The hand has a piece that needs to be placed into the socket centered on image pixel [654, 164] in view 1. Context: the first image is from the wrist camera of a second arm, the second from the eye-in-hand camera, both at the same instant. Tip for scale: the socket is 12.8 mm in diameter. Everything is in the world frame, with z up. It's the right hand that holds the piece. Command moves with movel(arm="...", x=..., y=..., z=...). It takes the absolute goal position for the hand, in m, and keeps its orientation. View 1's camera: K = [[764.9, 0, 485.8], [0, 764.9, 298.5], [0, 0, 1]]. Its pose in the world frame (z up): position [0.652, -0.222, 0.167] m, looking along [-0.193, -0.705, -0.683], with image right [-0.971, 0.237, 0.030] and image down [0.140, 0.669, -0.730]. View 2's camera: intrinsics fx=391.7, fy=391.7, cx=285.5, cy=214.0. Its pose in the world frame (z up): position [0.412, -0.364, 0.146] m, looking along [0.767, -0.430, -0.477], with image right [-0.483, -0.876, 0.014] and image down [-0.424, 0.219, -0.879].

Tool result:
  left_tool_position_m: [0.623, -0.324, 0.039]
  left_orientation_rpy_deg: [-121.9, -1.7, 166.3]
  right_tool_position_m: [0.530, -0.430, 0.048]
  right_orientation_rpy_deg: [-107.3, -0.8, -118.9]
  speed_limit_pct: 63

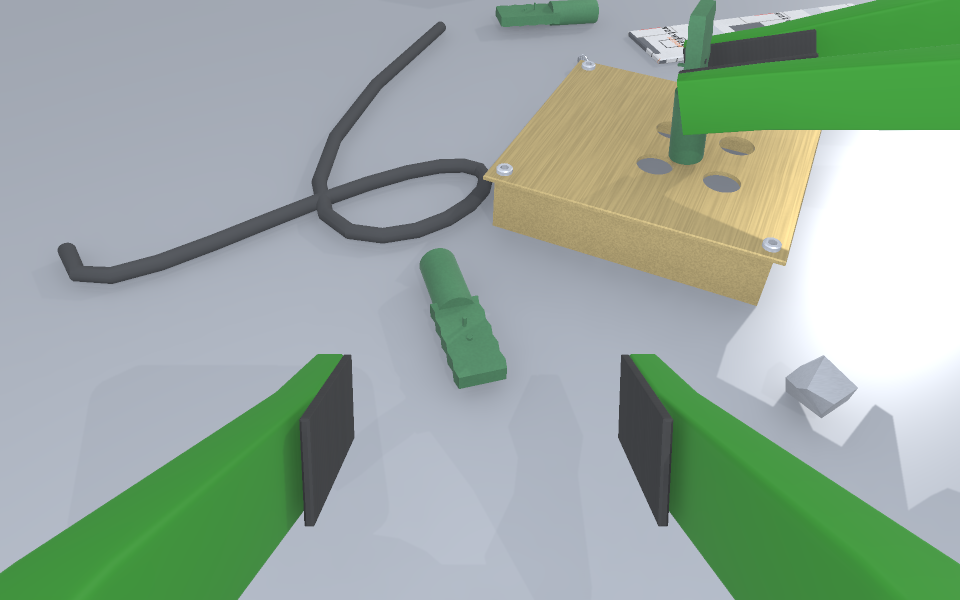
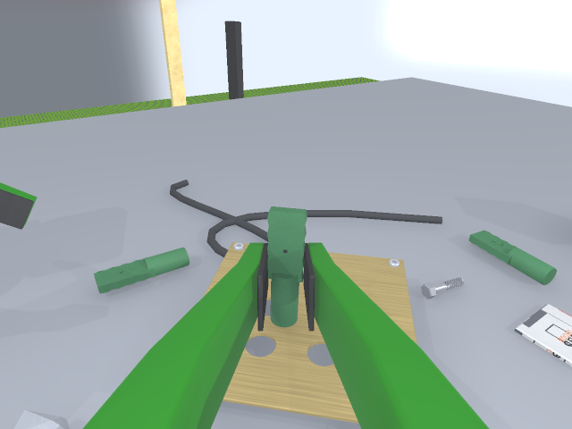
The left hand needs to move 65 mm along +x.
movel(arm="left", x=0.688, y=-0.324, z=0.039)

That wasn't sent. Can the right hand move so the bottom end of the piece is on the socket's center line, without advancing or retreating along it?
movel(arm="right", x=0.541, y=-0.430, z=0.048)
